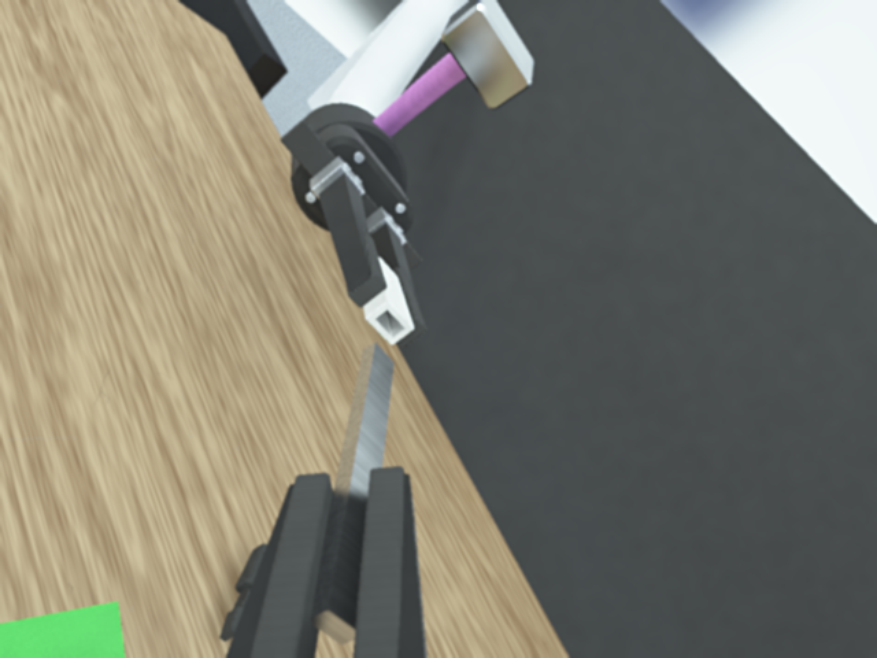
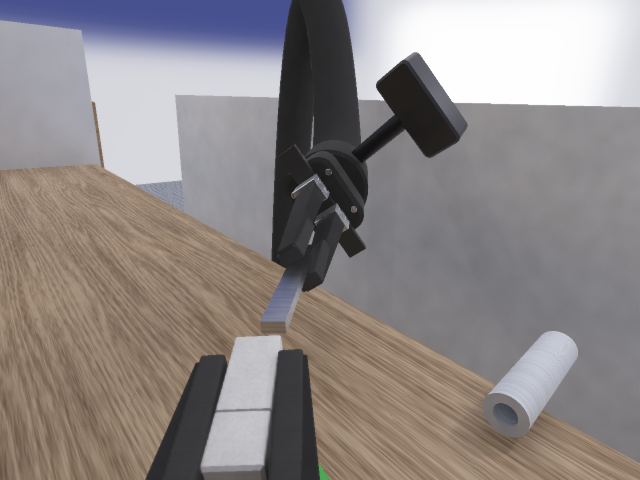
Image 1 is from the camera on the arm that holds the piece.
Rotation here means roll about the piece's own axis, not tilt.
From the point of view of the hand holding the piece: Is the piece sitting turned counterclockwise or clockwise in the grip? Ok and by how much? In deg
counterclockwise, 31.3°
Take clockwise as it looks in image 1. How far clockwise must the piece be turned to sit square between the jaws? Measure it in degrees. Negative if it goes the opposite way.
31.3
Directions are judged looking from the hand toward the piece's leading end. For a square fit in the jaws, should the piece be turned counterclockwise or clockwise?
clockwise
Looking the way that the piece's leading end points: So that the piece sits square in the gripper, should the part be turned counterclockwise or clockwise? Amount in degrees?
clockwise, 31.3°
